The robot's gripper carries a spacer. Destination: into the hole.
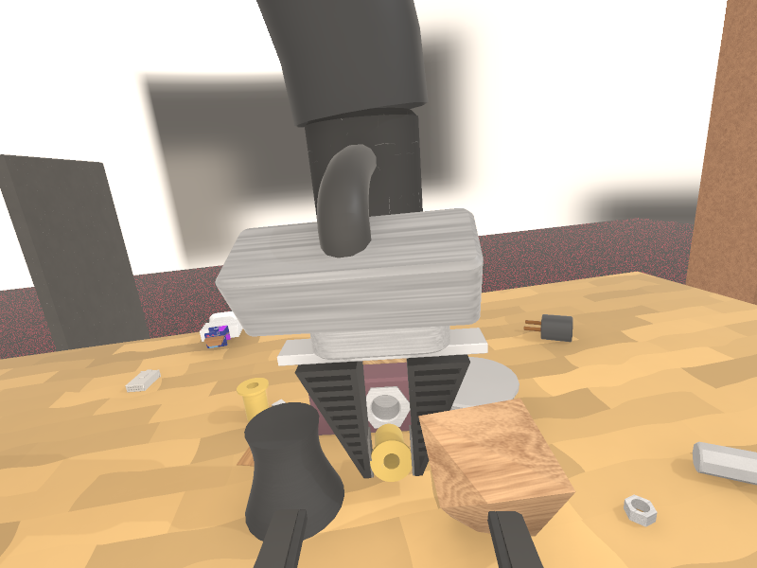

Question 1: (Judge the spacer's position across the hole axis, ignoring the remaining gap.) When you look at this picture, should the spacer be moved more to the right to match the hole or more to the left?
left
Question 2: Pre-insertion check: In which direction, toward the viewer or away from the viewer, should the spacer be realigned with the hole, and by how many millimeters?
Toward the viewer, 3.1 mm
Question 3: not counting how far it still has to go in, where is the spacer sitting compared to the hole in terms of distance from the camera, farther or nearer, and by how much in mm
farther, 3.1 mm
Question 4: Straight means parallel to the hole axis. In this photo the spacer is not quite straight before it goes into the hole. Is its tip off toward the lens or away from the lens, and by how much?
Away from the lens, 11.7°
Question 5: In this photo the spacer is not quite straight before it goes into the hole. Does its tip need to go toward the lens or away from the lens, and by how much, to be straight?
Toward the lens, 11.7°
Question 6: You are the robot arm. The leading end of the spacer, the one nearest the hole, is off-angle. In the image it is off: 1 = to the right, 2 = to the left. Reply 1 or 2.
2
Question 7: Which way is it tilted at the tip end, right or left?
left
